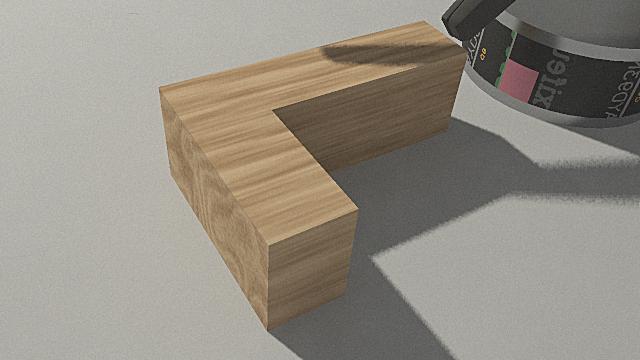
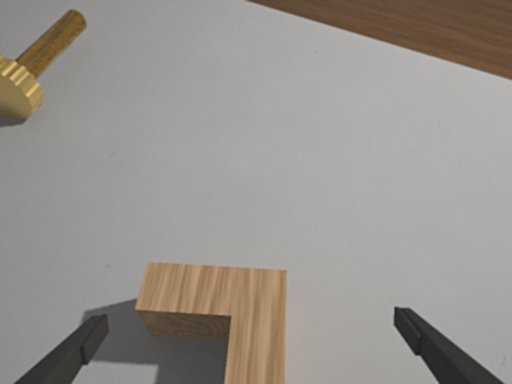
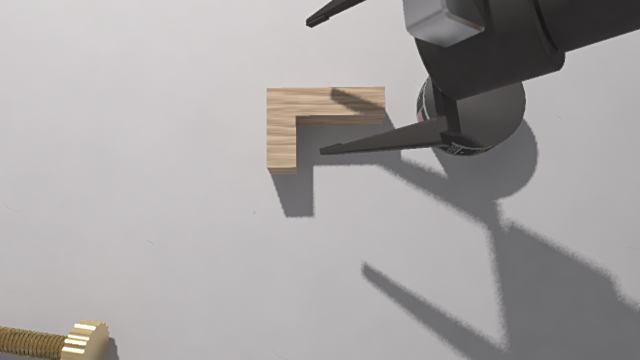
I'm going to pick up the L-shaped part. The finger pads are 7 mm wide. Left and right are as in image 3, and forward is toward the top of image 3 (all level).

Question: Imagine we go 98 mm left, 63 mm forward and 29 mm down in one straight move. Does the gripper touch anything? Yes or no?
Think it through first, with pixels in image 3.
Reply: Path of the gripper's tip: (314, 86) to (197, 25)
Height above the table: 74 mm to 44 mm
Nothing is in the way.
Answer: No
